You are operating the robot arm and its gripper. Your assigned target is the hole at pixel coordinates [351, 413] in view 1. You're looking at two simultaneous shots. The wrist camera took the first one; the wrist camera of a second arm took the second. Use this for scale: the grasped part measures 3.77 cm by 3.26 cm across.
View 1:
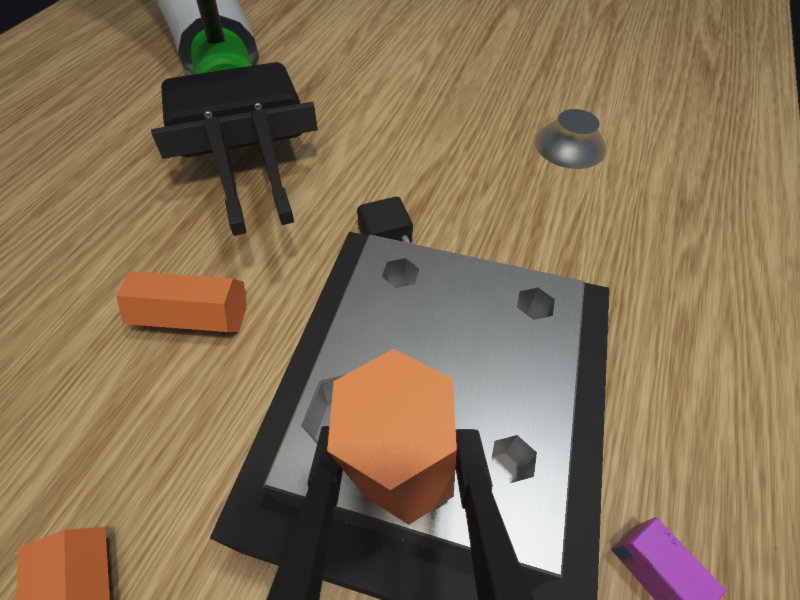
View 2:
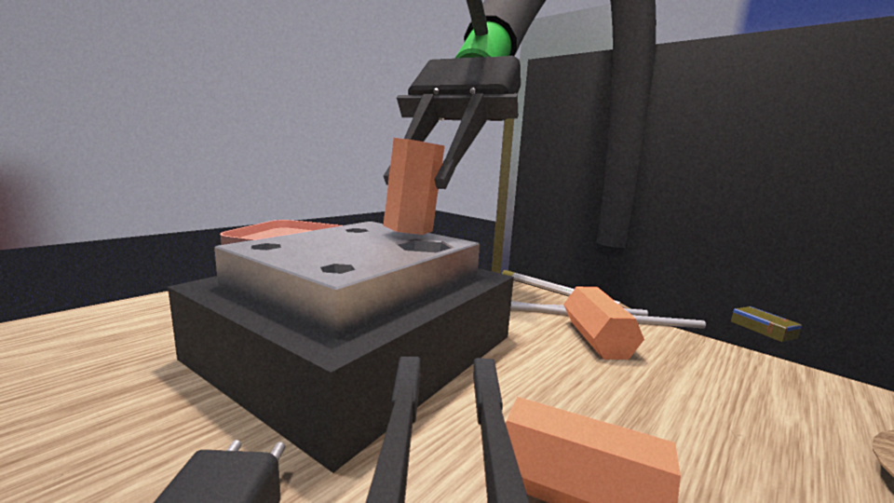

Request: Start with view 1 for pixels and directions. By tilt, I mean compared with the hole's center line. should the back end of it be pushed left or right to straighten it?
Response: right
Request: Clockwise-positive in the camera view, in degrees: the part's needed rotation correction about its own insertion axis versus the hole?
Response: 15°
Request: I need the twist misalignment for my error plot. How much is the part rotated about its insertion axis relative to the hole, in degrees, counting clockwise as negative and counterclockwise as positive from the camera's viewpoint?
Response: 15°
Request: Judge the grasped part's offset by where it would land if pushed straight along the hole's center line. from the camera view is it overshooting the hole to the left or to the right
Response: to the right
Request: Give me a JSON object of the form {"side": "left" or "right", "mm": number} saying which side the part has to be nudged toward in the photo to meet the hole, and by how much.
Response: {"side": "left", "mm": 21}
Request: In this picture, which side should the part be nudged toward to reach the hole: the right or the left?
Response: It should be nudged toward the left.
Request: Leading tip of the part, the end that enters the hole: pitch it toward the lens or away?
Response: Toward the lens
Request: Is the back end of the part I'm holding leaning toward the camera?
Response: Yes.
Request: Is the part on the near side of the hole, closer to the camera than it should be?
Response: Yes
